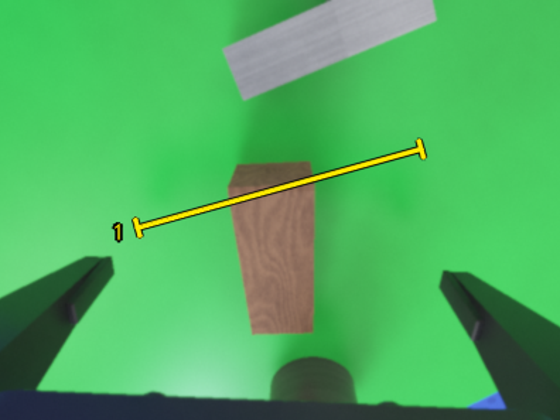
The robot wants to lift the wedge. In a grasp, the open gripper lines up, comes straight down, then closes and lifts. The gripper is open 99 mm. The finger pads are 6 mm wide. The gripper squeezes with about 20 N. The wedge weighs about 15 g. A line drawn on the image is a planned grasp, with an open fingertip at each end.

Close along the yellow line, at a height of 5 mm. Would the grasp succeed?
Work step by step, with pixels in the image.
Open fingertips: (137, 227) and (421, 149)
Way in: clear.
The fingers overlap it by 20 mm from their tips.
Width at the pads: 26 mm
Once gripped, the pads press on it about 10° from head-on.
Weight: about 15 g
Center of mass: (276, 242), 18 mm horizontally from the middle of where it's gripped
The pads can hold that.
Answer: Yes
